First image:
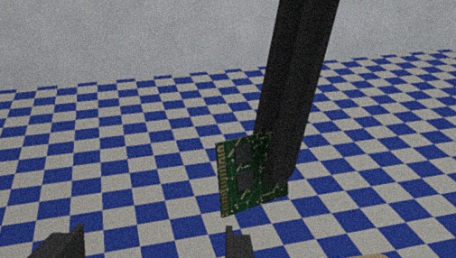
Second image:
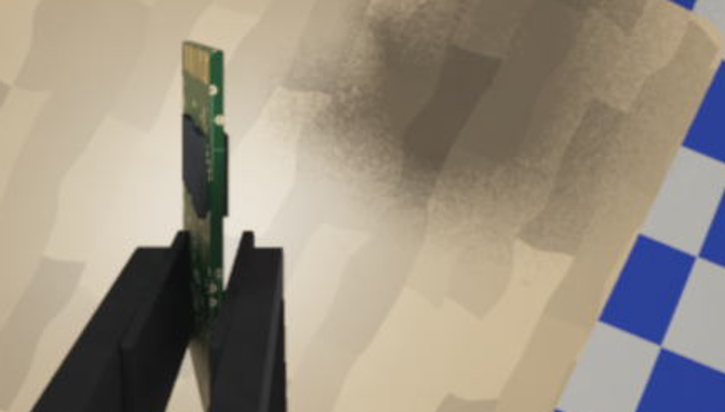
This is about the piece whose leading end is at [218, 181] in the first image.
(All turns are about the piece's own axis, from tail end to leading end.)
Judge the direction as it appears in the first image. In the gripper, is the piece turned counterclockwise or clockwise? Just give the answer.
counterclockwise

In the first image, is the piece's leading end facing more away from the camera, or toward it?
toward

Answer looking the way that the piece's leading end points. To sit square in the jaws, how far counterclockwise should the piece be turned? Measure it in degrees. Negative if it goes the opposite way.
15

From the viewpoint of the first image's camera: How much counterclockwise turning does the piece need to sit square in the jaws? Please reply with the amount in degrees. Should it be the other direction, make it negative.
-15

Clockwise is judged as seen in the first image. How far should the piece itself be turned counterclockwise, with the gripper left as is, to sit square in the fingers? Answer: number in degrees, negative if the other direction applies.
-15
